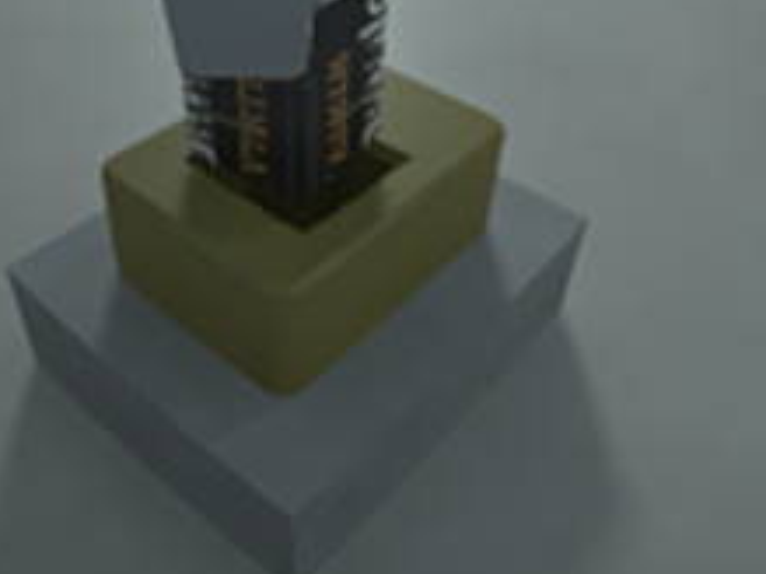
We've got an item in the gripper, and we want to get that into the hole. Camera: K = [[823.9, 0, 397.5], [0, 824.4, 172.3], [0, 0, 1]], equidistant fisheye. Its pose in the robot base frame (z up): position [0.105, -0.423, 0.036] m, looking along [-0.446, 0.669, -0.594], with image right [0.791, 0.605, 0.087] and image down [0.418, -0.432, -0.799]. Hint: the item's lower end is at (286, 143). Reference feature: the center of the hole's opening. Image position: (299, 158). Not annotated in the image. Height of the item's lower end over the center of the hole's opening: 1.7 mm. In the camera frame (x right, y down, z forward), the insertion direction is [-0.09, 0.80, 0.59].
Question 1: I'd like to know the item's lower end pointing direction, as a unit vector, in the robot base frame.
[0.01, 0.04, -1.00]
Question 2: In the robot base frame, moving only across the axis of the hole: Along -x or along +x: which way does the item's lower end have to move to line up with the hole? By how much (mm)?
3 mm +x
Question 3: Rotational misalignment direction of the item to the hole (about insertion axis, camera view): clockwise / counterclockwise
counterclockwise
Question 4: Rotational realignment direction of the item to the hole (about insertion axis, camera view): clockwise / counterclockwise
clockwise
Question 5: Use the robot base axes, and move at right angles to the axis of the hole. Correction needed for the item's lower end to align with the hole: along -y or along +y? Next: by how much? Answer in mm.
0 mm
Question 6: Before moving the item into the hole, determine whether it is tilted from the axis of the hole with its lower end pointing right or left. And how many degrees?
2° right
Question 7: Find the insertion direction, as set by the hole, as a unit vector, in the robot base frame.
[0.00, 0.00, -1.00]
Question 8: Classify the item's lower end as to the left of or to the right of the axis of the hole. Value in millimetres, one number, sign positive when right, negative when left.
-2
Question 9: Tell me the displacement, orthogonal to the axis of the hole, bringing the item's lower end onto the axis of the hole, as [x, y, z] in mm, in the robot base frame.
[3.2, -0.2, 0.0]
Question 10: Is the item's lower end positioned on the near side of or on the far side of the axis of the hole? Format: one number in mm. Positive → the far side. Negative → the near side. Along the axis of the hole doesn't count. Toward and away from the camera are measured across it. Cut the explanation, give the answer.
2
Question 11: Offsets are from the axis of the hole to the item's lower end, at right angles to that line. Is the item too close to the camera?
No.
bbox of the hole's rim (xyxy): [197, 104, 399, 225]
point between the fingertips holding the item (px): (257, 13)
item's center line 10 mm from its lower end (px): (285, 95)
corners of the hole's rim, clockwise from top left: (197, 159), (295, 104), (399, 158), (303, 225)
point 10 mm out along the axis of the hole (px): (300, 111)
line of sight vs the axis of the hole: 54°
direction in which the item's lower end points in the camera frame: [-0.05, 0.79, 0.62]
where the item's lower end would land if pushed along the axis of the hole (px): (286, 151)
